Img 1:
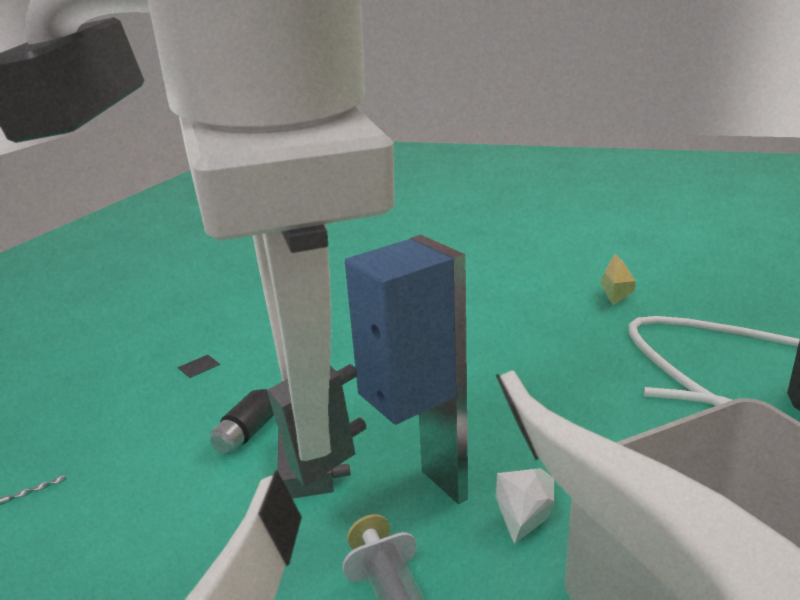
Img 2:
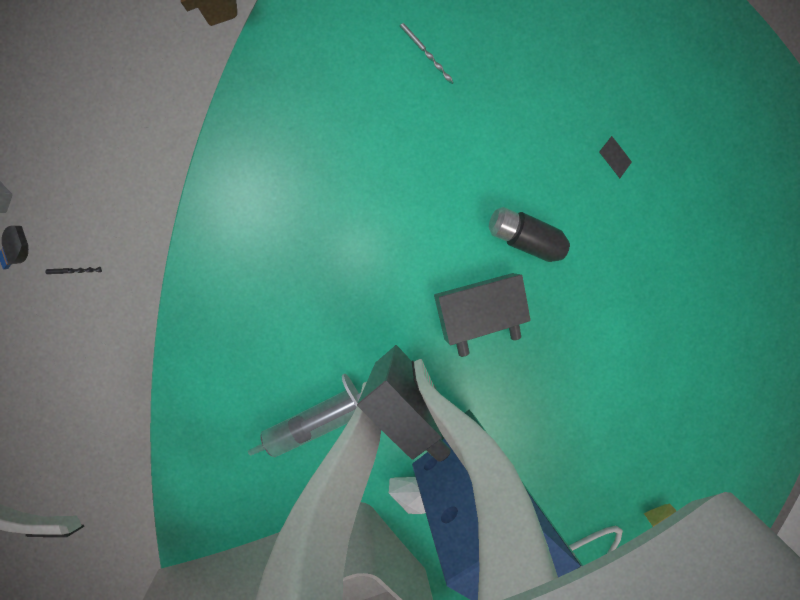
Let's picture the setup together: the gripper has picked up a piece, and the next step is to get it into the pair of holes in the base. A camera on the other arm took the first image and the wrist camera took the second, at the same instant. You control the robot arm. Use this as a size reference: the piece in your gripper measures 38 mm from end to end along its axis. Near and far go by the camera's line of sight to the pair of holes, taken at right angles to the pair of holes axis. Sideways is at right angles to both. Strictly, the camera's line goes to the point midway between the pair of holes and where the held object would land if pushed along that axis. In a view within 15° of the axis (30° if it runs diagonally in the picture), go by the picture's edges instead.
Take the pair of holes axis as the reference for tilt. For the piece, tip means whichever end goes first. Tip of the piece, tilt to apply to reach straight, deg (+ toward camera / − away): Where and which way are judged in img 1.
-3°

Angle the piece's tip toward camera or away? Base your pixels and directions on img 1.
away
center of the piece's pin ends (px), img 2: (442, 435)
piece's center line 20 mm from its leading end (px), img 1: (321, 419)
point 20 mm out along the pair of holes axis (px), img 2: (404, 455)
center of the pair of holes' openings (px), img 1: (378, 365)
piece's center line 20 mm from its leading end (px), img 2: (409, 402)
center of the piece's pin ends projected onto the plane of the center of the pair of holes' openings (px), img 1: (368, 393)

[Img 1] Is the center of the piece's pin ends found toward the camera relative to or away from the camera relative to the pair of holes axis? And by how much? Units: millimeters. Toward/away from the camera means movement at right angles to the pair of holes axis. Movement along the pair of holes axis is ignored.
21.1 mm away

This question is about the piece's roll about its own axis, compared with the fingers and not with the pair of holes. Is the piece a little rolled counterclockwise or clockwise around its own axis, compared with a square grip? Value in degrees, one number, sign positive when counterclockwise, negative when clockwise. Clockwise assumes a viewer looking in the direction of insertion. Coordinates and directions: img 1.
-2

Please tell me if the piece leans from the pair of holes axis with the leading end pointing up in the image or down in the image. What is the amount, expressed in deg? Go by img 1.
7° up

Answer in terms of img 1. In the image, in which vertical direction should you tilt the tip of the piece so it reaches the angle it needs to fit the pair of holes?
Down
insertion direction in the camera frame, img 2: [0.64, 0.75, 0.18]

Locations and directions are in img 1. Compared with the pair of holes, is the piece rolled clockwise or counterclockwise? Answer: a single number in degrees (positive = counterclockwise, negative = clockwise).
-7

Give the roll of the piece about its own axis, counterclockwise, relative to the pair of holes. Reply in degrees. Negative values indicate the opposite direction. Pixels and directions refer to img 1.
-7
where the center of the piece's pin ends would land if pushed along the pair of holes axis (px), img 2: (450, 443)
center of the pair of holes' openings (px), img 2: (439, 486)
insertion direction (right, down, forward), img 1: [0.82, -0.29, 0.49]
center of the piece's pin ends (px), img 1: (358, 397)

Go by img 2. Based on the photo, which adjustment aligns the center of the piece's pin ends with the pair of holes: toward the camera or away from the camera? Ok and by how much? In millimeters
17.2 mm toward

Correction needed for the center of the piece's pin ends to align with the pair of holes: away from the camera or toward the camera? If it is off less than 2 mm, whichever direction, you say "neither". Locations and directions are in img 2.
toward
